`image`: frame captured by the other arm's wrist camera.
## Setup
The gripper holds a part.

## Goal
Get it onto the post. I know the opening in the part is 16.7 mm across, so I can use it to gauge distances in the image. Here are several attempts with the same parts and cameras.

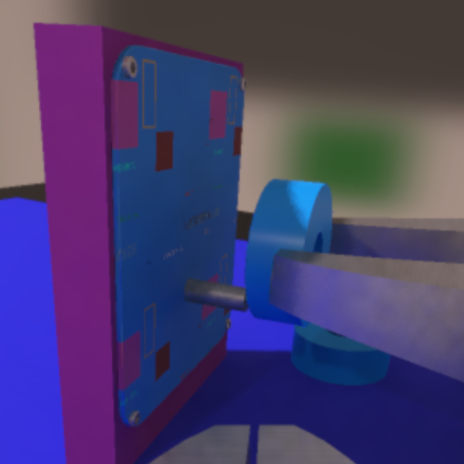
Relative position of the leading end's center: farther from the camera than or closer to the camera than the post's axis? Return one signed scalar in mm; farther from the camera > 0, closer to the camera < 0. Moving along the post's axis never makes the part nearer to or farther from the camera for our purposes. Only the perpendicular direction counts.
-3

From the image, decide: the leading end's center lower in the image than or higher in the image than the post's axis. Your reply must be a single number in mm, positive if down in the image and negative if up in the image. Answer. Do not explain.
-18

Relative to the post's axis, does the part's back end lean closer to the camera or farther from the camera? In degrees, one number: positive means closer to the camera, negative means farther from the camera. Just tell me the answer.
2
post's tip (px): [247, 300]
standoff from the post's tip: 5 mm

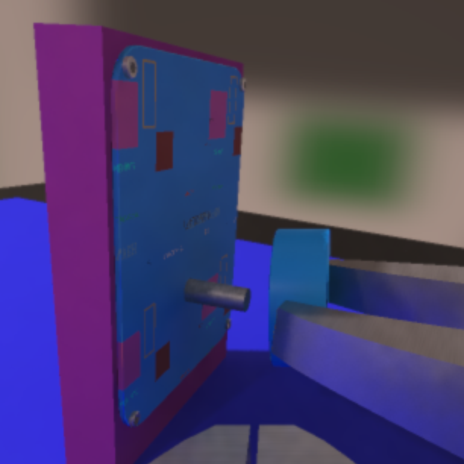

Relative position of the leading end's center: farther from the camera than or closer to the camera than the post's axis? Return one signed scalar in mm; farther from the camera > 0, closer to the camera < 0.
-1

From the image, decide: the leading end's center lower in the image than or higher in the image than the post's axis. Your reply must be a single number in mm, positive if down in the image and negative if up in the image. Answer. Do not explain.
-2

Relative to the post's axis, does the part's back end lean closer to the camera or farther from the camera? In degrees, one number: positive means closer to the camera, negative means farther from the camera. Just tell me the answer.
-6
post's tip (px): [247, 300]
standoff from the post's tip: 11 mm

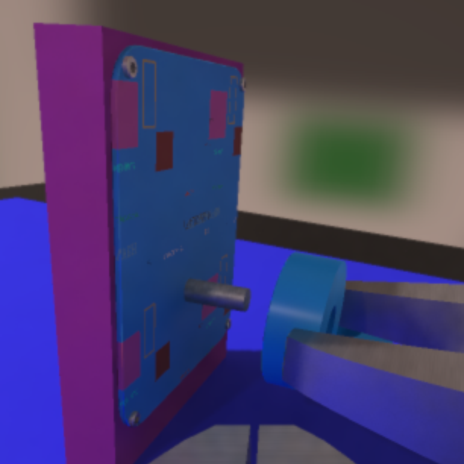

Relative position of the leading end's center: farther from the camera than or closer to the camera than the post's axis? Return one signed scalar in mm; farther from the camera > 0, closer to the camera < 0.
5

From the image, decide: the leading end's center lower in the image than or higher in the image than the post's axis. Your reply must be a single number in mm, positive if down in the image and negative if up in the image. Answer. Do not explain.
4

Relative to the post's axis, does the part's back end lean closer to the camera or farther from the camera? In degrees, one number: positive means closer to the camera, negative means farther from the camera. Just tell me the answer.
1
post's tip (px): [247, 300]
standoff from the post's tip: 13 mm

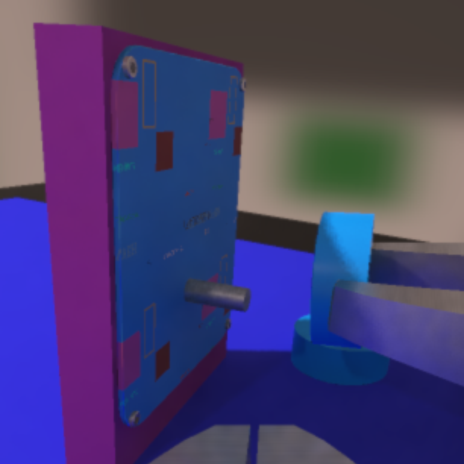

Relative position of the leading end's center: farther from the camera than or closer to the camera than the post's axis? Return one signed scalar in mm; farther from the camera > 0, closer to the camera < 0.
11

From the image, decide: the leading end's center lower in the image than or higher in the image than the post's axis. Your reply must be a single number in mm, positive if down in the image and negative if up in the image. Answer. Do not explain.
-12

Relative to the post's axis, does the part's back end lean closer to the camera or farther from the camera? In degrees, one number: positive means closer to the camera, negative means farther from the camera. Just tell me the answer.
-3
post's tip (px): [247, 300]
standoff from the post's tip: 22 mm

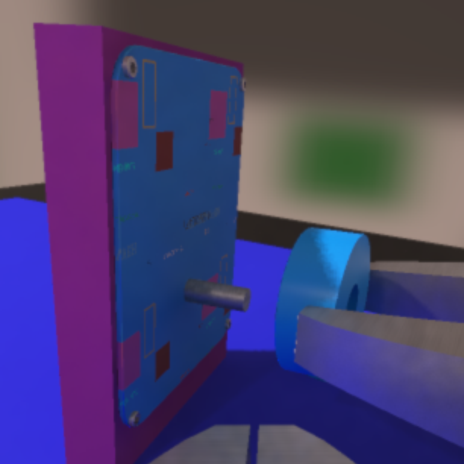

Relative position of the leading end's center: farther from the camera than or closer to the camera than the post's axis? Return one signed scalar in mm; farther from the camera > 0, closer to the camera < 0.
-8

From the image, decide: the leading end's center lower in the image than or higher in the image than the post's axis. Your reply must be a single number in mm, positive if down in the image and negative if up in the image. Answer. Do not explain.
-3

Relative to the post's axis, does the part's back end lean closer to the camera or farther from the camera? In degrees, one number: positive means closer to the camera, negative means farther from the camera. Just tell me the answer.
6
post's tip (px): [247, 300]
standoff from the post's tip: 20 mm

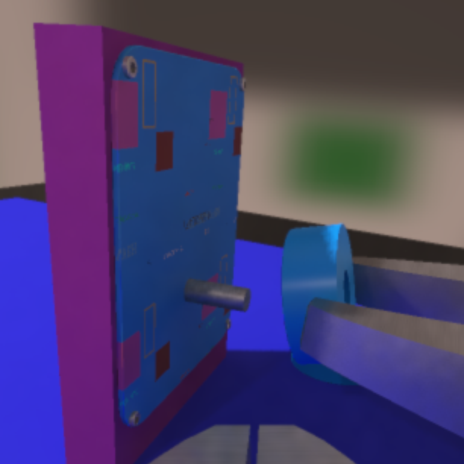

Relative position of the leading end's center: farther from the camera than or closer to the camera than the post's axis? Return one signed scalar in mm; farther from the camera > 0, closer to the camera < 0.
3

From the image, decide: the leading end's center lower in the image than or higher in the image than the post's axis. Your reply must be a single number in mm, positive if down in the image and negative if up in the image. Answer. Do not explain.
-4

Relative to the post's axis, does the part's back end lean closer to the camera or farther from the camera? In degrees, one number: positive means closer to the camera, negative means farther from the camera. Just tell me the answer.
2
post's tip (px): [247, 300]
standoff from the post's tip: 17 mm

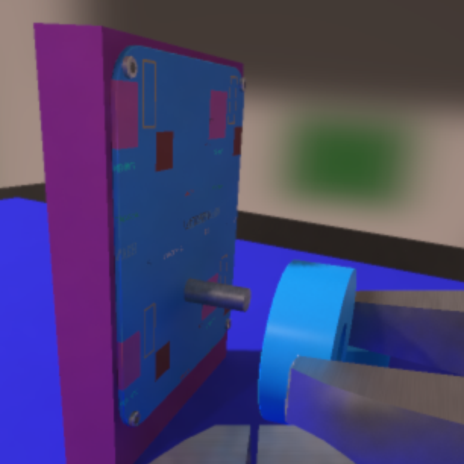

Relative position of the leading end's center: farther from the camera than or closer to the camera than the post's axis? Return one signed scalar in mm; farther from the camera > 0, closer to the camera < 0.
-30

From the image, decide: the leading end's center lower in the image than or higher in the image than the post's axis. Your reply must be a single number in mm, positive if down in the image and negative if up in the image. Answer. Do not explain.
11

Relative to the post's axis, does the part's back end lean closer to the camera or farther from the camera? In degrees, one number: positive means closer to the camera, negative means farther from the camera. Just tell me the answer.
0
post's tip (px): [247, 300]
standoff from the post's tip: 21 mm

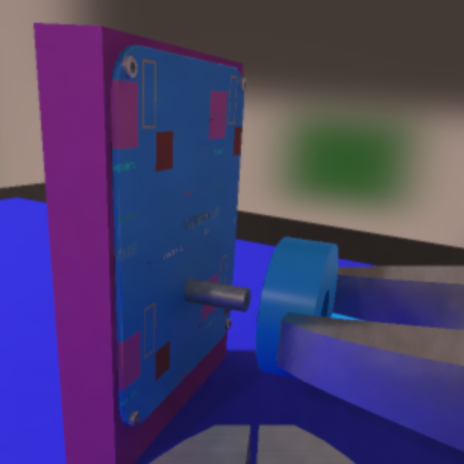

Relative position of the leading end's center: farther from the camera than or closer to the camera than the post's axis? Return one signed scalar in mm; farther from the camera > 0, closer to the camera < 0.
0

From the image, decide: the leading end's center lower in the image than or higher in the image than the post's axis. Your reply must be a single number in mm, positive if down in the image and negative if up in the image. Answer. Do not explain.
0

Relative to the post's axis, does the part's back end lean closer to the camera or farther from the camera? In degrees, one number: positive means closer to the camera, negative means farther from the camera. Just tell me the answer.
0
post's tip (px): [247, 300]
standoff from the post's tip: 10 mm
